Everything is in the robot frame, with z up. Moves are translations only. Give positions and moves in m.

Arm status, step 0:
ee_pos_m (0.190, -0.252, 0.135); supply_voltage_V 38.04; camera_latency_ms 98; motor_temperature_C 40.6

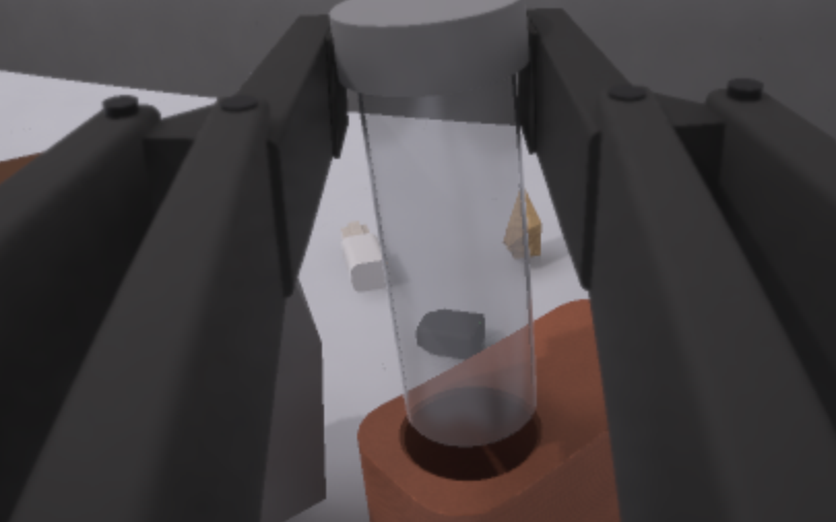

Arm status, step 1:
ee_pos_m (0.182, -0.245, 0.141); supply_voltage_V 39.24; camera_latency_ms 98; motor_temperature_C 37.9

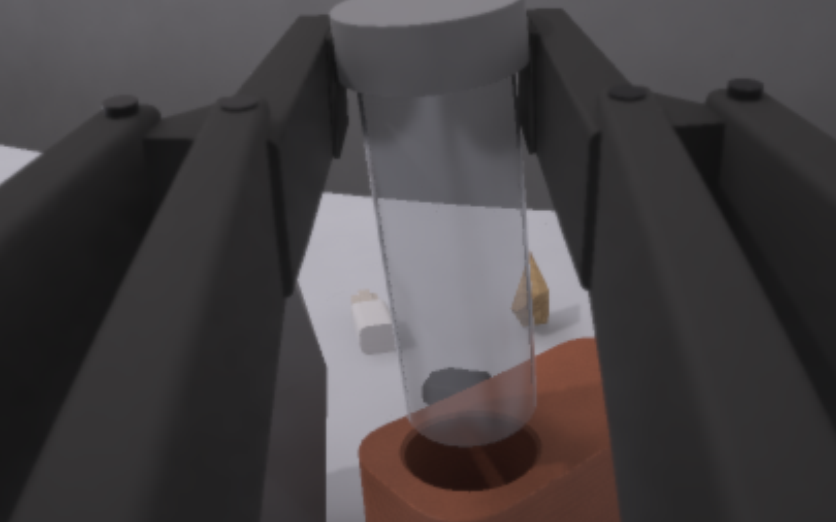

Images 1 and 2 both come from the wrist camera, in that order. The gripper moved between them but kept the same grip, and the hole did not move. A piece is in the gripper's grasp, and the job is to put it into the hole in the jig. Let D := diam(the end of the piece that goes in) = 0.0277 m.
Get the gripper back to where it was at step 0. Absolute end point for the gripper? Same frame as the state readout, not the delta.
(0.190, -0.252, 0.135)

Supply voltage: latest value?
39.24 V

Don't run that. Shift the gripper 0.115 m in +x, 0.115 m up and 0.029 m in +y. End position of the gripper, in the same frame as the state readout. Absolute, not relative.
(0.297, -0.216, 0.256)
